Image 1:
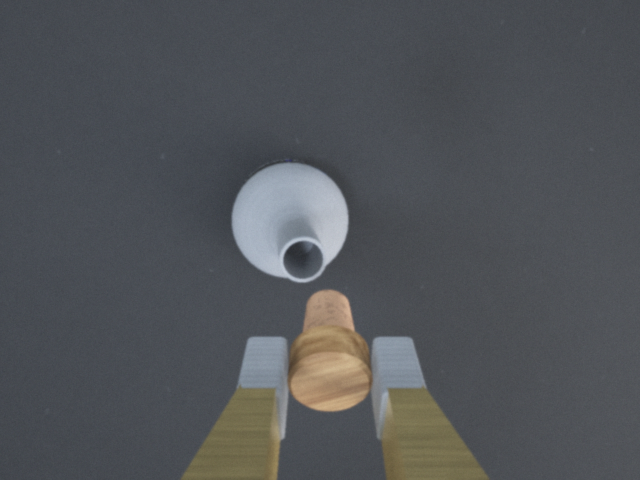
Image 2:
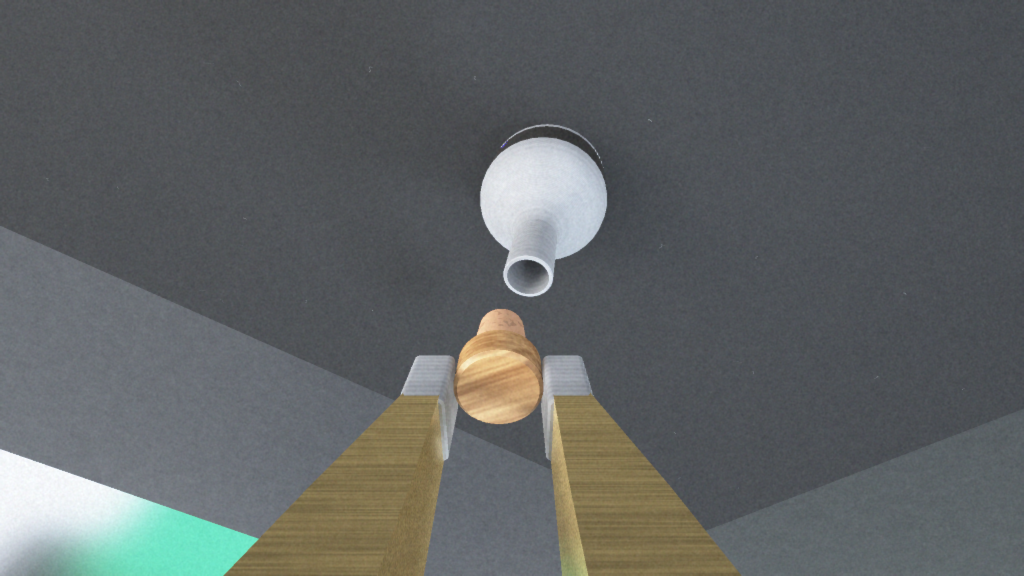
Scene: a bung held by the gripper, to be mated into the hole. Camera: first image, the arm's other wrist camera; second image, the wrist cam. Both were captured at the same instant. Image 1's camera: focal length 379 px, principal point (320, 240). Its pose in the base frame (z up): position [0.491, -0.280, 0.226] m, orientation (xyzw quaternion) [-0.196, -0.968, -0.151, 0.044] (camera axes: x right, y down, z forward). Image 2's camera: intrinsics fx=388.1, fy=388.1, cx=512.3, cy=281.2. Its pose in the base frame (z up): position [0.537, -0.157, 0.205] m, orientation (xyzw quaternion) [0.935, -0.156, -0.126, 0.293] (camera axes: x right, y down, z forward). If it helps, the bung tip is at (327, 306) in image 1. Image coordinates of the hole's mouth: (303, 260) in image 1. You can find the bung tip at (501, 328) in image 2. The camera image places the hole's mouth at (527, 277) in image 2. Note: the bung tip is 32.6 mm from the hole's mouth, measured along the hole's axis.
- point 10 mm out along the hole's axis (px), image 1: (306, 269)
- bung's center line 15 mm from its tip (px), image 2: (500, 356)
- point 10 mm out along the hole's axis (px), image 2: (524, 294)
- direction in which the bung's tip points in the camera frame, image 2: [0.00, -0.38, 0.92]
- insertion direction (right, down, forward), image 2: [0.14, -0.59, 0.80]
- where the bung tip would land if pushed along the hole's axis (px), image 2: (516, 267)
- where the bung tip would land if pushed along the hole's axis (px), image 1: (314, 269)

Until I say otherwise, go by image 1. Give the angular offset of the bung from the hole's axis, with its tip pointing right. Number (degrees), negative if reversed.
12

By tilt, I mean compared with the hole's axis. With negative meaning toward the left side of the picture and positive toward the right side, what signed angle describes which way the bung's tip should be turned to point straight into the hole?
-12°

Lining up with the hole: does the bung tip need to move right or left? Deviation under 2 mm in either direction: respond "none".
left

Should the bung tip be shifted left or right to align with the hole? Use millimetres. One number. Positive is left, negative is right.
3

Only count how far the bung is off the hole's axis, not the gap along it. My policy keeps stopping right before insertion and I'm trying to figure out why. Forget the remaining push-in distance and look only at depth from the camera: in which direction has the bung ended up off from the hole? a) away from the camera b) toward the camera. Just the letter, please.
a

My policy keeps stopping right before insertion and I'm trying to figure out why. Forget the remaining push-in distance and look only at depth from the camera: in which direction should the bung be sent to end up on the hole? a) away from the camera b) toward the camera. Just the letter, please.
b

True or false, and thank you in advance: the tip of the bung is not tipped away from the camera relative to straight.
True

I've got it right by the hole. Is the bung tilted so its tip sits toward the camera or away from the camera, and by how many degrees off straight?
Tip toward the camera, 11°
